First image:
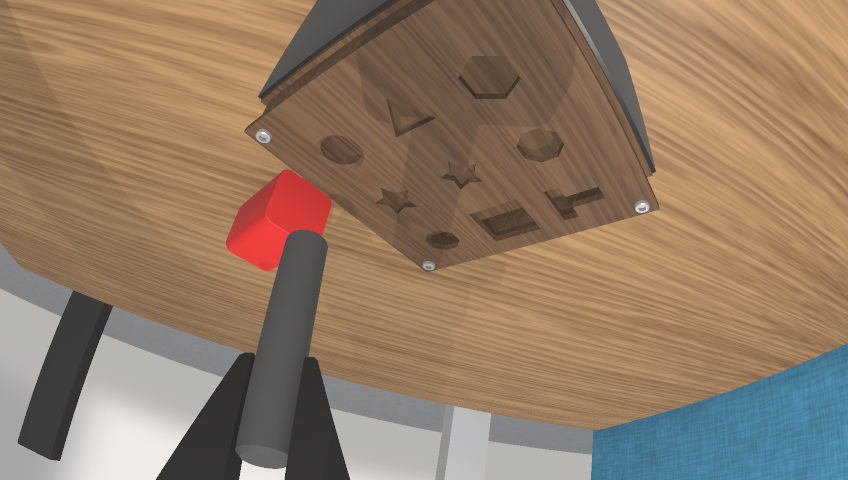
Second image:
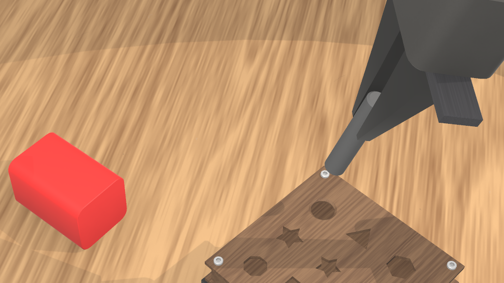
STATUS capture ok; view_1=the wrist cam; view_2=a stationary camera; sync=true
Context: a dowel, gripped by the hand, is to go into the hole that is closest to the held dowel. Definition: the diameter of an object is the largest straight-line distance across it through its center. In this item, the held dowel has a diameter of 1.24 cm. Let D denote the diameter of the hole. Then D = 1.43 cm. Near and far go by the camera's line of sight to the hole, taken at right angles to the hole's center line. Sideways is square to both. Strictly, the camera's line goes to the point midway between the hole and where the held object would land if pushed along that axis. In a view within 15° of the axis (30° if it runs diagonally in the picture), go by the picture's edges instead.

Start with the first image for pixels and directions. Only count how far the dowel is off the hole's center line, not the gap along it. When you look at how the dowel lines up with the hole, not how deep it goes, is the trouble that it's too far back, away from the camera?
No
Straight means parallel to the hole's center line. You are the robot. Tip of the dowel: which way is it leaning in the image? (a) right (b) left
b
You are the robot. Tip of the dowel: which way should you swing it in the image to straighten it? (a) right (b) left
a
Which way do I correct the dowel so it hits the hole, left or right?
right
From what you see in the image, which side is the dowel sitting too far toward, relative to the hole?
The left
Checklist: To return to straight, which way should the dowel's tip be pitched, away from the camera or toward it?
The tip should be pitched 15° toward the camera.
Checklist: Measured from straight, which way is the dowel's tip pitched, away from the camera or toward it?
The tip is pitched 15° away from the camera.
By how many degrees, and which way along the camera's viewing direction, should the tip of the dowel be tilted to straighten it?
15° toward the camera
